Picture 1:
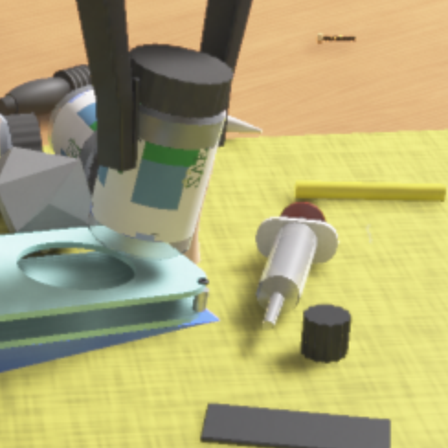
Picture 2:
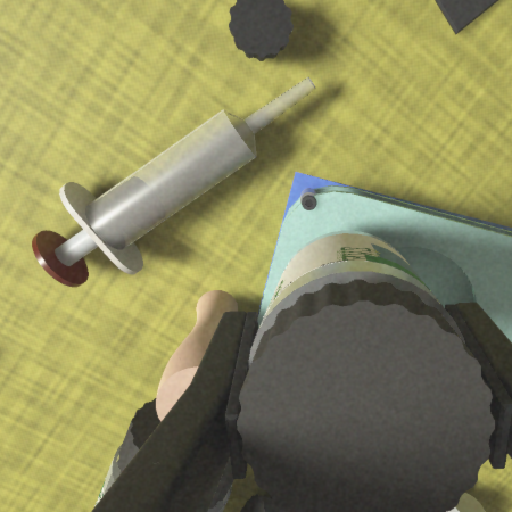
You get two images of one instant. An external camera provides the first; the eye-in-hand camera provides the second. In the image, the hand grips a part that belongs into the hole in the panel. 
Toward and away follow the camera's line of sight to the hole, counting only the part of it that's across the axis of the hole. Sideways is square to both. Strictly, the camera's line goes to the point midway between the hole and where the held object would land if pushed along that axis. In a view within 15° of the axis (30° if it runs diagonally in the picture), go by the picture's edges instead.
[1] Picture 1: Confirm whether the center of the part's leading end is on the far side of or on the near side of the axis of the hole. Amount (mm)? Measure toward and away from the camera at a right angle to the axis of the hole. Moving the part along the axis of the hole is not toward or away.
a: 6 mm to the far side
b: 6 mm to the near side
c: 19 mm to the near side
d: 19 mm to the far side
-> a
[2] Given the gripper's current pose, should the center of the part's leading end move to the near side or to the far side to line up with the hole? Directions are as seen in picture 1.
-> near side
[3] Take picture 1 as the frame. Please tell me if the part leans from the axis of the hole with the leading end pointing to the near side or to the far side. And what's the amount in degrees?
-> 2.5° to the far side
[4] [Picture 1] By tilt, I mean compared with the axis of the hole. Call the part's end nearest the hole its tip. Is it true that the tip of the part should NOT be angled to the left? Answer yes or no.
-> yes
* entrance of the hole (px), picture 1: (76, 265)
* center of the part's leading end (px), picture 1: (137, 238)
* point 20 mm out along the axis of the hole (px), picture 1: (81, 212)
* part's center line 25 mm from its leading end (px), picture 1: (153, 173)
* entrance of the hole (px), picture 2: (405, 315)
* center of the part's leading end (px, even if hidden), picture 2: (346, 297)
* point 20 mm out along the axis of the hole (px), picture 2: (421, 347)
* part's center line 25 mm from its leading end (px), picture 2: (351, 327)
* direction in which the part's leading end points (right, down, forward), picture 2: [0.04, -0.15, 0.99]
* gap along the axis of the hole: 10 mm
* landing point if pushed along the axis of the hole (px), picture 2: (344, 284)
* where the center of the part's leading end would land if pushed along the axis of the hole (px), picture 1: (133, 264)
